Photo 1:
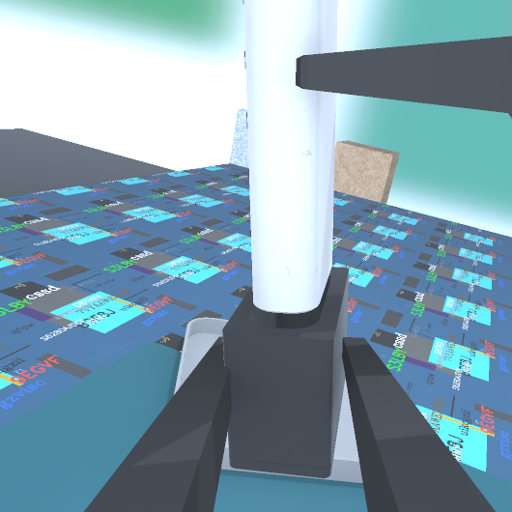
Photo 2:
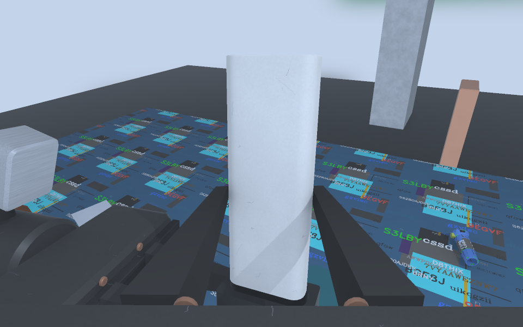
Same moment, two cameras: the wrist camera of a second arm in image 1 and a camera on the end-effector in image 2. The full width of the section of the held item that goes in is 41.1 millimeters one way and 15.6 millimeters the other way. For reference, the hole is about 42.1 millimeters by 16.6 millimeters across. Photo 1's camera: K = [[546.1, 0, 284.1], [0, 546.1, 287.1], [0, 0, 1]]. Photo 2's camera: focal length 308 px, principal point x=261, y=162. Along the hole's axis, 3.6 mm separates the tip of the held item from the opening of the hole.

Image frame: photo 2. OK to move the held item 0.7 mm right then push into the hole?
Yes. It's already straight, so go ahead.
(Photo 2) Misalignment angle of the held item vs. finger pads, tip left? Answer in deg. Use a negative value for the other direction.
2
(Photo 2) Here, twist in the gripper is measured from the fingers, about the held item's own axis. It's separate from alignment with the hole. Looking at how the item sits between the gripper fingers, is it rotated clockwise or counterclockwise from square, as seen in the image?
Clockwise
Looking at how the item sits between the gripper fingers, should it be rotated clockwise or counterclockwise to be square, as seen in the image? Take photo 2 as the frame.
Counterclockwise
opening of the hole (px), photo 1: x=294, y=295
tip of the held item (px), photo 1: x=296, y=283
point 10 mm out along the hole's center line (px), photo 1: x=294, y=258
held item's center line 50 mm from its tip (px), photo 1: x=295, y=75
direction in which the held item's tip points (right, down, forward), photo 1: [0.01, 0.94, 0.35]
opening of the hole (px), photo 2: x=268, y=288
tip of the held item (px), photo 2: x=267, y=283
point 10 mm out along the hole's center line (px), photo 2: x=269, y=272
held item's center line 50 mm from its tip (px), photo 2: x=269, y=195
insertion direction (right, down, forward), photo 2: [-0.01, 0.96, 0.28]
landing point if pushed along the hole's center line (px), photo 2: x=267, y=289
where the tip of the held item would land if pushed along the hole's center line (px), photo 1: x=296, y=296
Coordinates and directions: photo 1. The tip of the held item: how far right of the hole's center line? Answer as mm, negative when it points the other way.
0.5
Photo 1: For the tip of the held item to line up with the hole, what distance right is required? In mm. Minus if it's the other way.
-0.5
